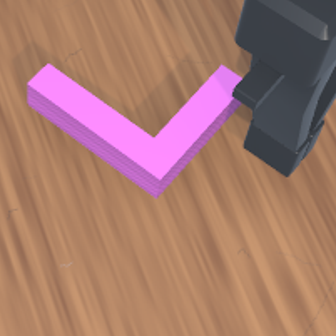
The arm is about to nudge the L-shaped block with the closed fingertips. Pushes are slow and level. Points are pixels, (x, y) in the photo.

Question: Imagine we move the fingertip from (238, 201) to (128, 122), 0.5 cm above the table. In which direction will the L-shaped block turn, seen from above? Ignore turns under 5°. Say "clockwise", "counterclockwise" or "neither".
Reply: neither
